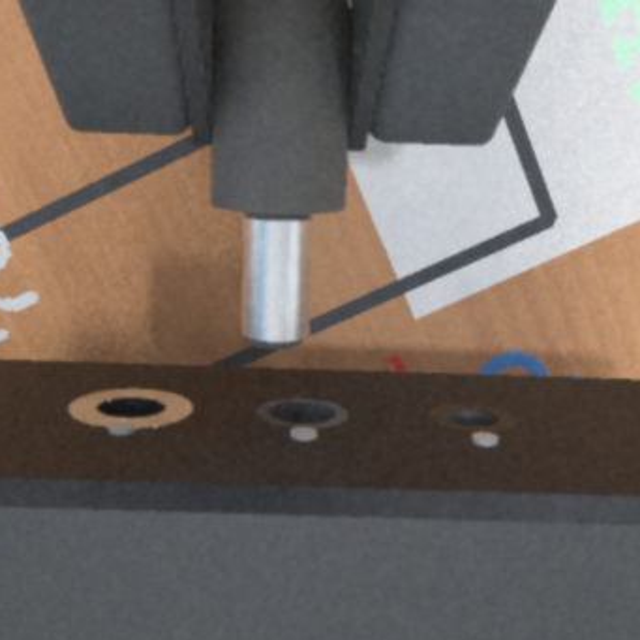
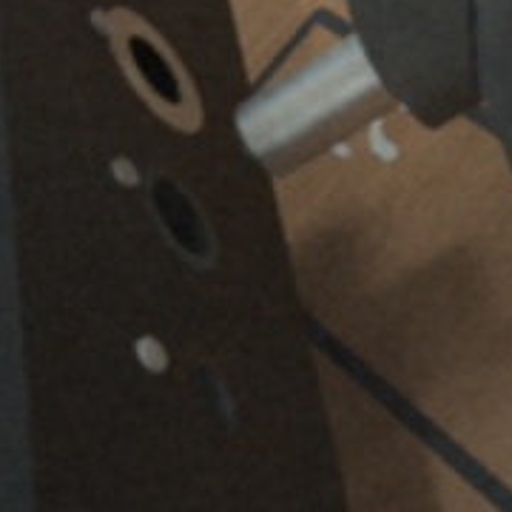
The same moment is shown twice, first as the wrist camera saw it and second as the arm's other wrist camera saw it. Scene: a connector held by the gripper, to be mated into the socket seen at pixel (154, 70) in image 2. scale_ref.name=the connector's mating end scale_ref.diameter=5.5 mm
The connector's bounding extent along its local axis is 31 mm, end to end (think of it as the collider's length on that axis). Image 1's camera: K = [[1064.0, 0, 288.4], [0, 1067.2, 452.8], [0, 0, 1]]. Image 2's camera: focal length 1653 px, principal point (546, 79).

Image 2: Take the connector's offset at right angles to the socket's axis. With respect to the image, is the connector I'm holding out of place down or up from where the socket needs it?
down
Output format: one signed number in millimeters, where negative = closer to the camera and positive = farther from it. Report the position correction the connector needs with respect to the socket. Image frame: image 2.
9
